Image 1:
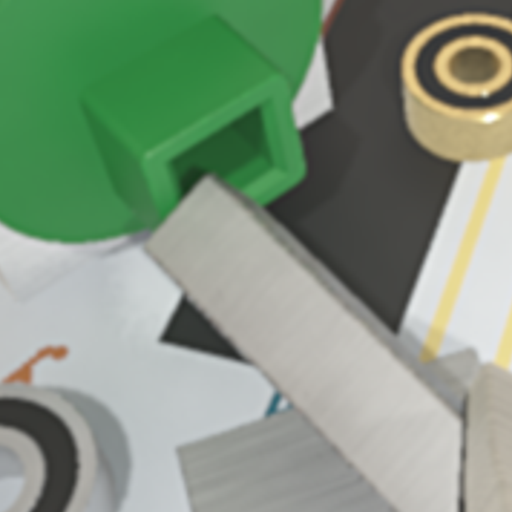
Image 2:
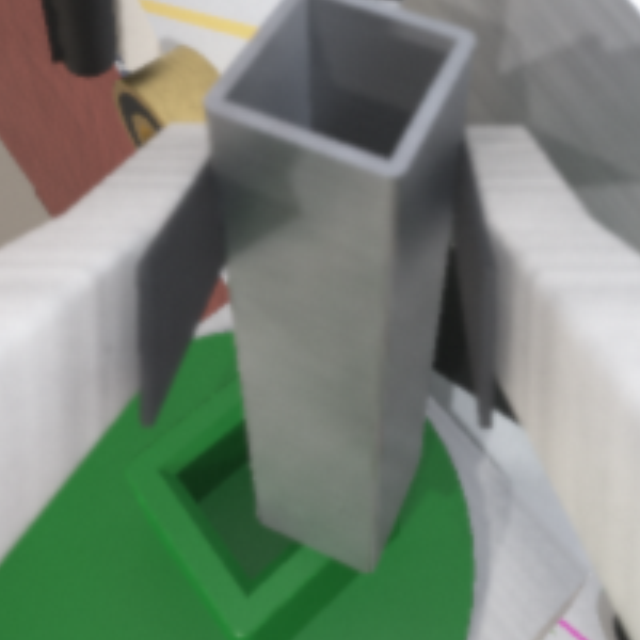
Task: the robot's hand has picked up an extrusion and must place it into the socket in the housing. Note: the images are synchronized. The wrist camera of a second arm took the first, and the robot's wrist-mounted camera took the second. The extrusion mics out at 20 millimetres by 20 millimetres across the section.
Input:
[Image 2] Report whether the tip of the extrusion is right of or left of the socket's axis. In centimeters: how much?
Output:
Right, 1.18 cm
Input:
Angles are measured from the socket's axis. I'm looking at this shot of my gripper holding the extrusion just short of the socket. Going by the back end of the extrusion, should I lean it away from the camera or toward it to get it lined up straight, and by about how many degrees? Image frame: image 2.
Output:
Toward the camera, 3°
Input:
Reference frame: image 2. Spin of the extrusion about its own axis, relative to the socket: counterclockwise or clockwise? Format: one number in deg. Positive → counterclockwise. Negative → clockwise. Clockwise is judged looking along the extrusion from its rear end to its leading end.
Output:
+25
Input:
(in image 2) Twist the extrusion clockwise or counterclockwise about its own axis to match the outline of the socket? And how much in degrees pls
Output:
Clockwise, 25°
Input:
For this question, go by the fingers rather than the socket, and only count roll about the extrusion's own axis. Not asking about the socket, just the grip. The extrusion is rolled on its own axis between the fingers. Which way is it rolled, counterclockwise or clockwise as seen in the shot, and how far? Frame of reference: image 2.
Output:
Clockwise, 23°
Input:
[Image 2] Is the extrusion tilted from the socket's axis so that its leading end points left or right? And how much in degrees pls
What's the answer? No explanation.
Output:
Left, 2°
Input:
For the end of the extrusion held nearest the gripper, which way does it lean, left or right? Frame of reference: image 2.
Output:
right
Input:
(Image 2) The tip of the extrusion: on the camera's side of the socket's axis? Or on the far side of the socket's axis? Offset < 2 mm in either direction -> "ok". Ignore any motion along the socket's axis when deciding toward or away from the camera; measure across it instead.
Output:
Camera's side
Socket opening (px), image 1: (230, 169)
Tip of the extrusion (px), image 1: (200, 224)
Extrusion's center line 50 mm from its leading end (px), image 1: (364, 388)
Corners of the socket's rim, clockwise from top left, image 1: (175, 163), (265, 107), (280, 173), (196, 228)
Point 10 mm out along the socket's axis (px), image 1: (260, 198)
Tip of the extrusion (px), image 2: (341, 486)
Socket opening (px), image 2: (264, 475)
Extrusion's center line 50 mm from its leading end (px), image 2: (342, 323)
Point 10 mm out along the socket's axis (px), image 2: (259, 452)
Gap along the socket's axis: 0.16 cm
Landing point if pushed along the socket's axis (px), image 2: (341, 489)
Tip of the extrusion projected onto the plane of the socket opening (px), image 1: (196, 219)
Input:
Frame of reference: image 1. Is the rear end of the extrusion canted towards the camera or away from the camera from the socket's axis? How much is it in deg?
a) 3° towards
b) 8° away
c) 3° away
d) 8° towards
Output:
c
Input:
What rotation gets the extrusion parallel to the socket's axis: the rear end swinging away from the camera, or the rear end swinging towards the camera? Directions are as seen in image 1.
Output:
Towards
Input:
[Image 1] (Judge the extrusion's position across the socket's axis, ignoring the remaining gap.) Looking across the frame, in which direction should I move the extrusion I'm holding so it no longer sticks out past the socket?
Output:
To the right.
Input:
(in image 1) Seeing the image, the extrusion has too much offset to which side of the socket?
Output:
The left
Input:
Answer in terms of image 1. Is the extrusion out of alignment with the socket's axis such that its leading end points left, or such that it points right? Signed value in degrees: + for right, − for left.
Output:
-1
